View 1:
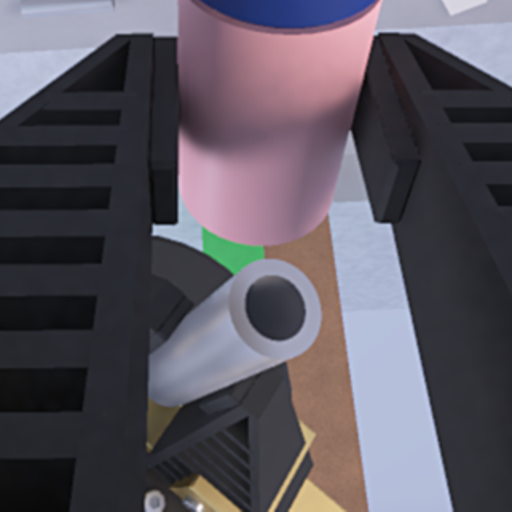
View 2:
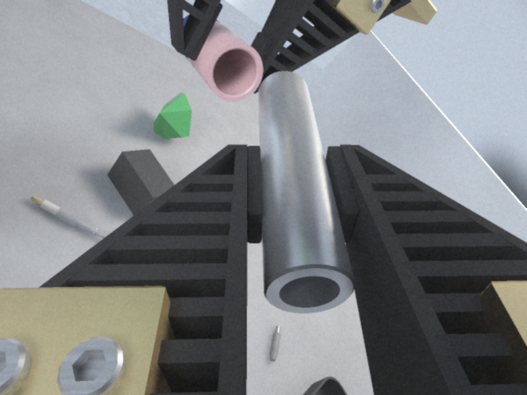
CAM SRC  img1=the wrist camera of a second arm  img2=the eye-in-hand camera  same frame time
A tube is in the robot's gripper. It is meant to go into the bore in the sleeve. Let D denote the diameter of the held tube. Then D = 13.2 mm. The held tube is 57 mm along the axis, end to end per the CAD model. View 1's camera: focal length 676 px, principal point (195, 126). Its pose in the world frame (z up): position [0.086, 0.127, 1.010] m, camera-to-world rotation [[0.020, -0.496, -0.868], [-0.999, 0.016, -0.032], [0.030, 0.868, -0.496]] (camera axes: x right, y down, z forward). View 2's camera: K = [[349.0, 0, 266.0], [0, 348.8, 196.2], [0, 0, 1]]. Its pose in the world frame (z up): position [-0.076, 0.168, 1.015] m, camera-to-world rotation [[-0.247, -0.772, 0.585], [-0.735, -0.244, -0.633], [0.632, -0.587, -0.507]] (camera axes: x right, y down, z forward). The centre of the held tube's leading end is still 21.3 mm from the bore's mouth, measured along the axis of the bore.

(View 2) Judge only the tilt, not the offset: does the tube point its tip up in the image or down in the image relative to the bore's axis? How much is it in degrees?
up, 4 deg
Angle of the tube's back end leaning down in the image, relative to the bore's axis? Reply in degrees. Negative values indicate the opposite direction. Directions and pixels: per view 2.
4
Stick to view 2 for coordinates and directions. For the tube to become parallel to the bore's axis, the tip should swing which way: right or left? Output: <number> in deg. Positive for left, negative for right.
22
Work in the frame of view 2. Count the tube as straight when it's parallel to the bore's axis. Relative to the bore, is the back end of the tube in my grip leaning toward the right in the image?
No
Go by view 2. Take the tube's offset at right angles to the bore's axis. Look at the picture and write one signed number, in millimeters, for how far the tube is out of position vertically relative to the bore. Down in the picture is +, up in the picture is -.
-0.8 mm
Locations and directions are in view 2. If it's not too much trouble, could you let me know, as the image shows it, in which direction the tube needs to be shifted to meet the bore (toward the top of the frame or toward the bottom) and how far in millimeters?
Toward the bottom of the frame, 0.8 mm
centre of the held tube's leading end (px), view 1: (275, 307)
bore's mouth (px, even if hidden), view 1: (256, 181)
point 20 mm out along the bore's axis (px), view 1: (245, 277)
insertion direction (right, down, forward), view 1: [0.01, -0.71, -0.71]
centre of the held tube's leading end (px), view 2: (283, 95)
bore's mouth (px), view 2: (236, 73)
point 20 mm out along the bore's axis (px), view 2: (262, 100)
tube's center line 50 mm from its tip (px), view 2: (303, 250)
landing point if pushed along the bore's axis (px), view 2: (252, 68)
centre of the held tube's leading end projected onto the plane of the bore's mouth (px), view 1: (293, 207)
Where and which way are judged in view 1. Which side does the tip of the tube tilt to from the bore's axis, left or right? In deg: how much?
right, 18 deg
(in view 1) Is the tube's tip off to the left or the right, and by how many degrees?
The right, 18°
